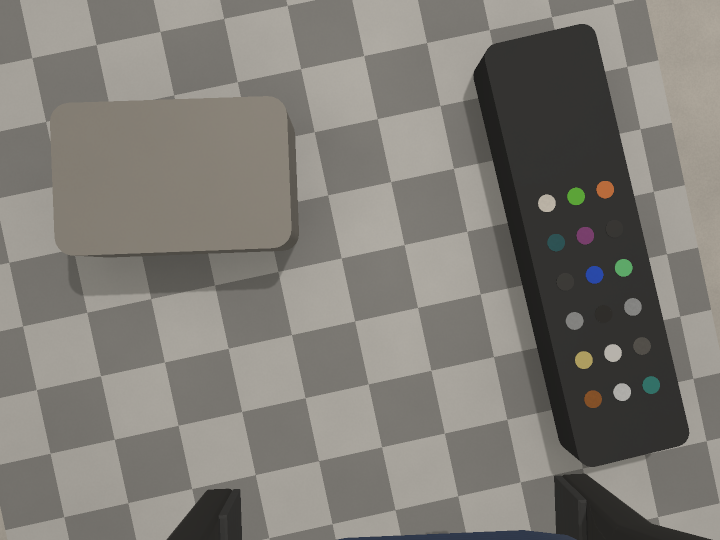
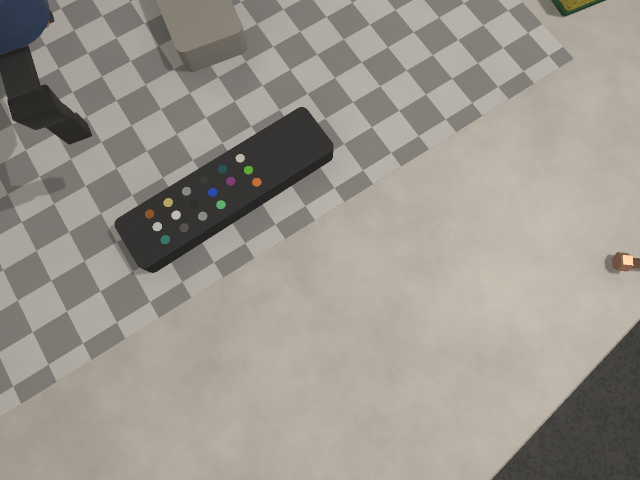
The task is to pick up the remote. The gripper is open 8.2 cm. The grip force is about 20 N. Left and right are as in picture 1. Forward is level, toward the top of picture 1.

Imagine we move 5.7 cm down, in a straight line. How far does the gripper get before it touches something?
All the way

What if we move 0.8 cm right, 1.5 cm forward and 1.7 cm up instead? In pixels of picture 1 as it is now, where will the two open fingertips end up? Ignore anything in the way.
(259, 490) and (617, 475)

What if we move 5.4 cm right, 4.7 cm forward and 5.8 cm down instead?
(417, 315) and (631, 307)

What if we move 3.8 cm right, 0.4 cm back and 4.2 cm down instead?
(377, 465) and (611, 456)
